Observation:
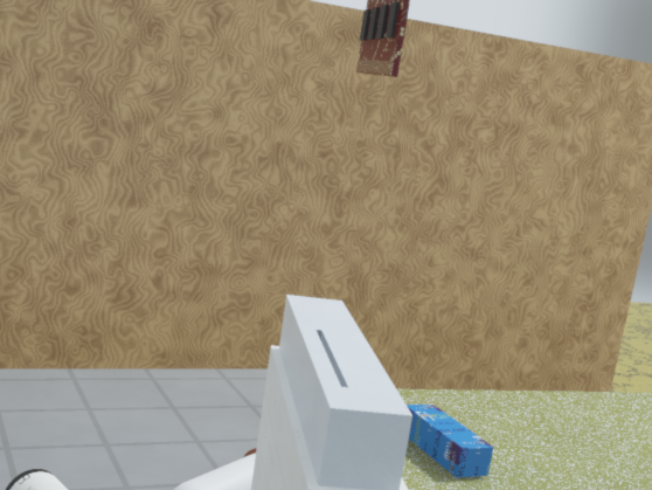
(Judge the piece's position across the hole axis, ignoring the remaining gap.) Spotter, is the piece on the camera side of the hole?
No
